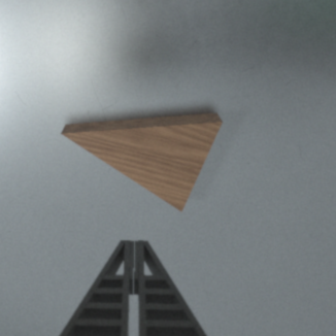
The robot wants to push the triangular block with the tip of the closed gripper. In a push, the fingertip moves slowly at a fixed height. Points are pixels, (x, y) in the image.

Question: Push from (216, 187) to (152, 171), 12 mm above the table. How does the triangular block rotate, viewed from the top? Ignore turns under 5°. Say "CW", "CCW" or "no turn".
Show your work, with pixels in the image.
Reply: In the image, it goes mostly left.
The center of mass is at (154, 153).
The push's line passes below the center of mass.
Pushing left, below the center of mass, turns it clockwise.
Answer: CW
